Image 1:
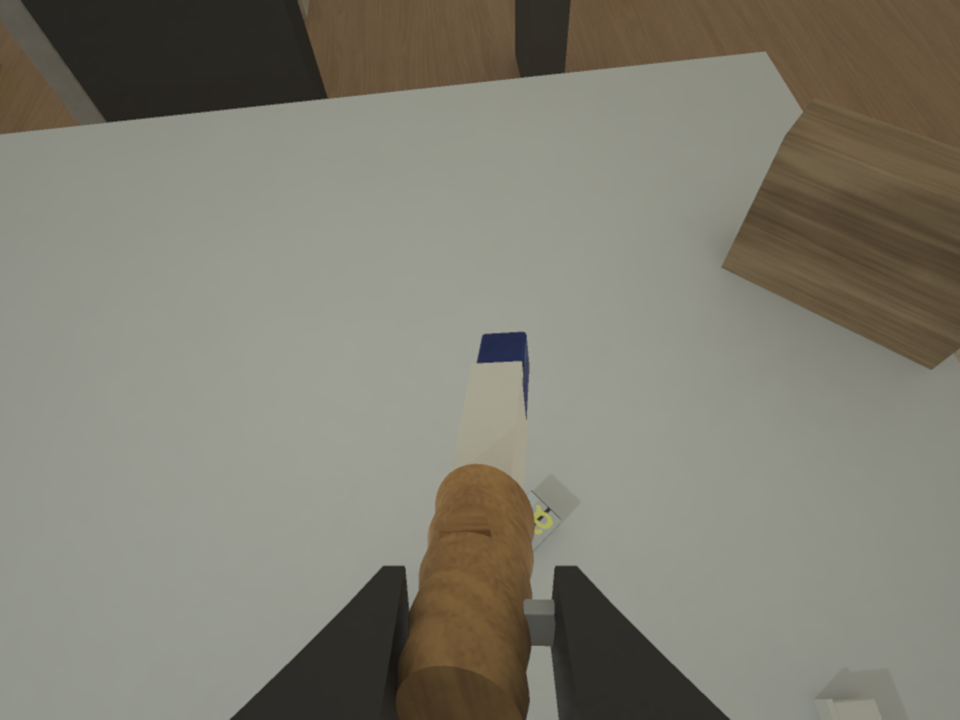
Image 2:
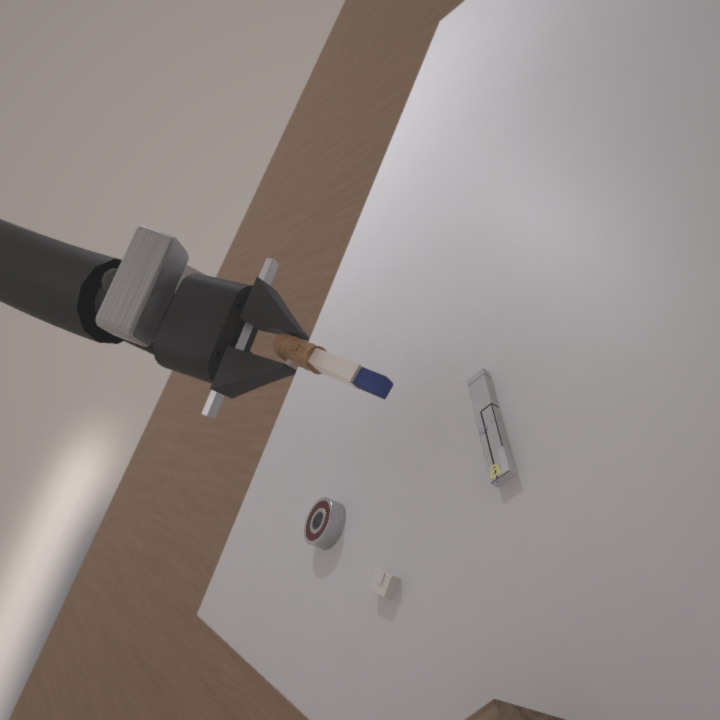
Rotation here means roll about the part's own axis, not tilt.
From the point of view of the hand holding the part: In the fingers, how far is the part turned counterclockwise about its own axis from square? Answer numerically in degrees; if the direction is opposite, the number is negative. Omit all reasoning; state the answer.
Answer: 7
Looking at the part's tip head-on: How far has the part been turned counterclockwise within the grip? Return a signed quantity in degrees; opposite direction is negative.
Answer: -7
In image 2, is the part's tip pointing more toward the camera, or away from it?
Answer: Toward
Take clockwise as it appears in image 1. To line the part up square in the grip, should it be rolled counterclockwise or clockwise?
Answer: Clockwise
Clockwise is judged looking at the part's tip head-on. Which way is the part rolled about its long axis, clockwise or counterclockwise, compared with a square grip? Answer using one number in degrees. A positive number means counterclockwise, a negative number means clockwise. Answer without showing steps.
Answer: -7
